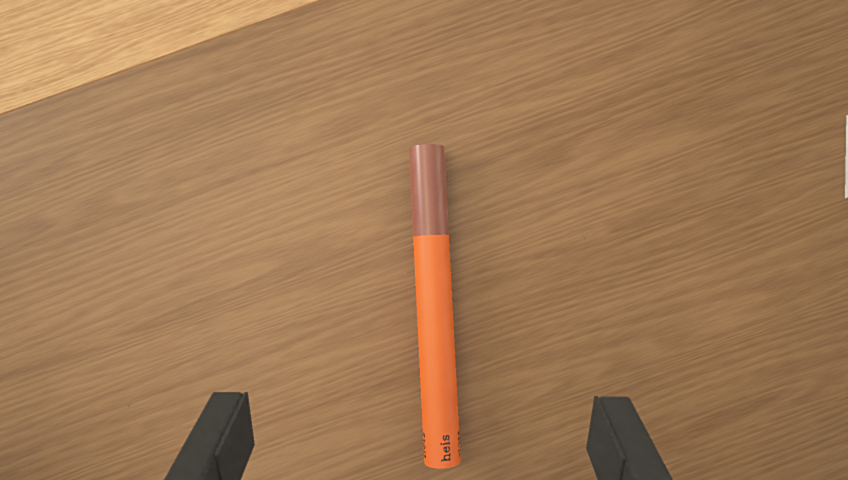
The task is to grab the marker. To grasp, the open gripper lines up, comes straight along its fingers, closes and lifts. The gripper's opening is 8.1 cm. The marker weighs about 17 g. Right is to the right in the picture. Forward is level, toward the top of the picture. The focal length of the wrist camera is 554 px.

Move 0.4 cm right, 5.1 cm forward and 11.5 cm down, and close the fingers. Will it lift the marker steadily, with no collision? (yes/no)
yes

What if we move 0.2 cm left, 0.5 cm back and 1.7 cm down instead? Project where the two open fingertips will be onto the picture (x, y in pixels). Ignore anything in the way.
[261, 418] and [562, 421]

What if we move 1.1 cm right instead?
[297, 418] and [636, 422]

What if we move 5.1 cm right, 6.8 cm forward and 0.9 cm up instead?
[468, 130] and [820, 134]

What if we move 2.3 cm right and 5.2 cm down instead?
[368, 375] and [611, 378]

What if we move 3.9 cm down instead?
[290, 383] and [551, 386]

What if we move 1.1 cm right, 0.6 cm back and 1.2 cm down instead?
[306, 429] and [618, 433]
